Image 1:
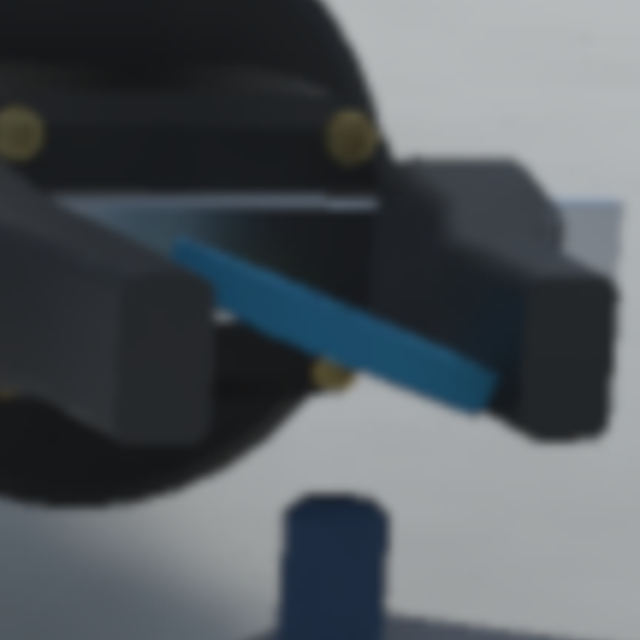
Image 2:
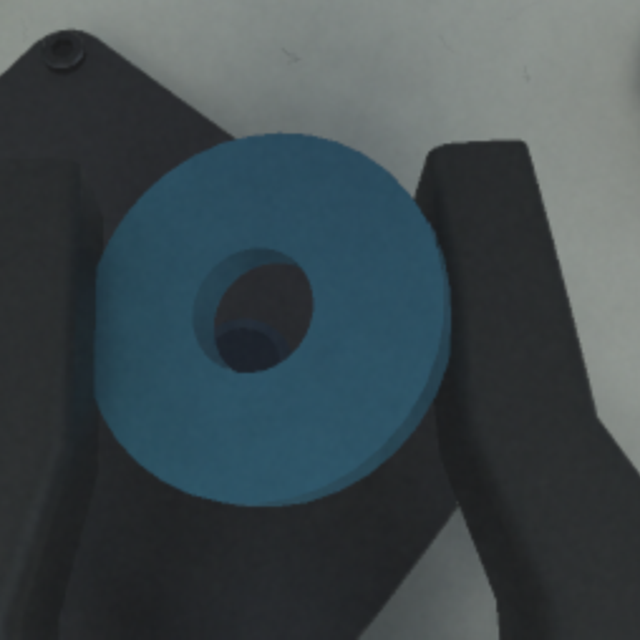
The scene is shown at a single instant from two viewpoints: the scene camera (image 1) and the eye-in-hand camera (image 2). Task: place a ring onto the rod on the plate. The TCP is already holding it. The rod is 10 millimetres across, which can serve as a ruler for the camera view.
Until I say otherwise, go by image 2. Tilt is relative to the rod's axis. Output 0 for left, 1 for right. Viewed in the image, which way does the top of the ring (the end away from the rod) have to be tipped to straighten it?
1
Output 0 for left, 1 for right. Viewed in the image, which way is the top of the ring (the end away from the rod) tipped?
0
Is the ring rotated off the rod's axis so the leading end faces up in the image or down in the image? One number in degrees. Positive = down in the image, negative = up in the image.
-2
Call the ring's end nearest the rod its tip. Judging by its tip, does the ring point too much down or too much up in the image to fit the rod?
up
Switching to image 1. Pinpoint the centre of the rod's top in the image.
(338, 499)
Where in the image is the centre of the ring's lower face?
(318, 350)
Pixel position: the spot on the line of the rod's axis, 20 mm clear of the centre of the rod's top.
(351, 281)
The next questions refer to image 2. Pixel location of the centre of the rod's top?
(243, 363)
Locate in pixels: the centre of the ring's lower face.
(270, 322)
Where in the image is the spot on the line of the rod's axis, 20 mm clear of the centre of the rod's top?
(235, 301)
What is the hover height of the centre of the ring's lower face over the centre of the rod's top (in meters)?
0.0137
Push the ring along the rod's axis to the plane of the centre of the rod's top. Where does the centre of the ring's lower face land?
(271, 361)
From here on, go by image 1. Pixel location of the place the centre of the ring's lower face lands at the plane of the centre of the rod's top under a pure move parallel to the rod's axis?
(309, 499)
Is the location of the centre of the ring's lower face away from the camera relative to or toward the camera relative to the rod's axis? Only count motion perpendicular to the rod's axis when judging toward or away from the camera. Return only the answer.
toward
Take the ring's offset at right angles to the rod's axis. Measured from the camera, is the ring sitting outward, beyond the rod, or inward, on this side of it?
Inward
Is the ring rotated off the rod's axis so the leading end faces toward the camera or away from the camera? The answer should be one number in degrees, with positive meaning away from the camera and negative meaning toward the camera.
-8
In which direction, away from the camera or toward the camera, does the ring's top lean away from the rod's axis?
away
